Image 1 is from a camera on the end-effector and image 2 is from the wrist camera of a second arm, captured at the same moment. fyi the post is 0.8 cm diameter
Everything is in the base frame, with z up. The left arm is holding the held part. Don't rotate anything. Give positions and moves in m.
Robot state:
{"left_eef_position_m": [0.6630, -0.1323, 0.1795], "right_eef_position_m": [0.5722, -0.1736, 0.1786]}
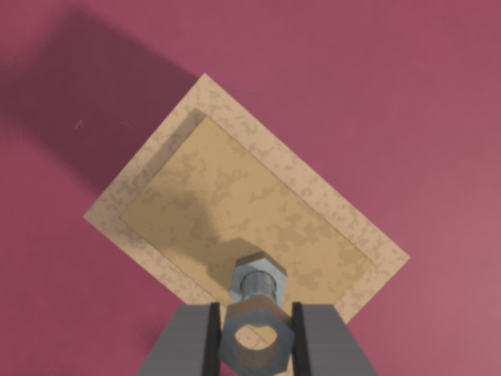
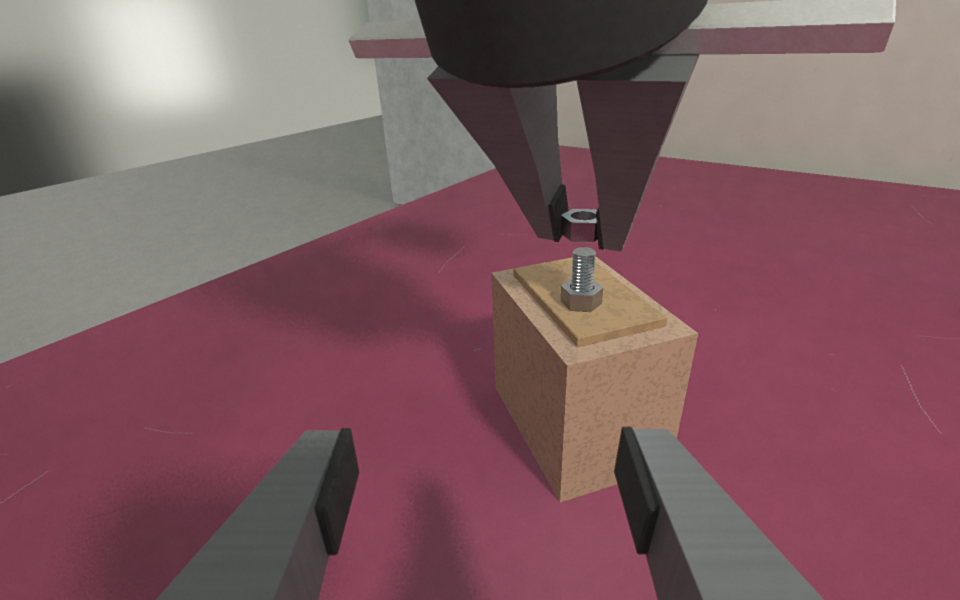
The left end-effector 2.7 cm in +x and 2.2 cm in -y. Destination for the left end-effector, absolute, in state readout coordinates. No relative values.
[0.6900, -0.1543, 0.1795]
